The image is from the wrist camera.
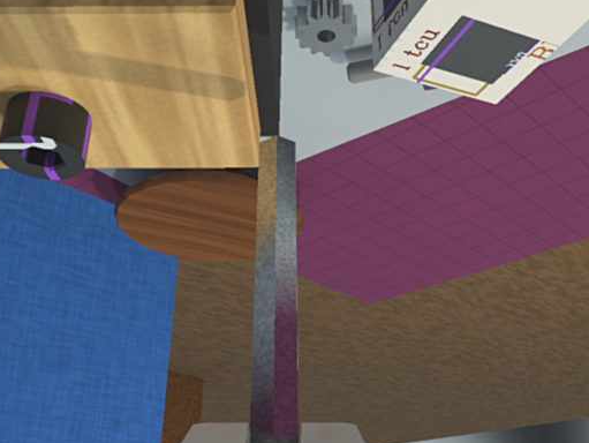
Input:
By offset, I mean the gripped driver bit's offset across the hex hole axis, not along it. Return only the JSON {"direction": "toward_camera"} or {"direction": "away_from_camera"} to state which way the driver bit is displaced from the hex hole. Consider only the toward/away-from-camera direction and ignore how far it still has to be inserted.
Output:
{"direction": "toward_camera"}

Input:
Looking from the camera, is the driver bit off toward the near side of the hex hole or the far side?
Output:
Near side
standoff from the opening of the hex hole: 2.5 mm
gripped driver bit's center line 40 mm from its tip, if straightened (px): (270,418)
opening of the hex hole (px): (41,159)
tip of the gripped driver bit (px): (277,147)
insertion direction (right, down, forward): [0.00, -0.89, 0.45]

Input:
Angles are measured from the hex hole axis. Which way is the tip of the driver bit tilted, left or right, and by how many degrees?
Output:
Right, 2 degrees

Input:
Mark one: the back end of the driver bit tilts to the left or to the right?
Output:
left
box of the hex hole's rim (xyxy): [19, 147, 62, 169]

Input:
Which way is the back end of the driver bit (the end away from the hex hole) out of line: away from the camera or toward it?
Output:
Toward it
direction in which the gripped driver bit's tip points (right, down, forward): [-0.02, -0.78, 0.62]
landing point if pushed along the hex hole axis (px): (278,133)
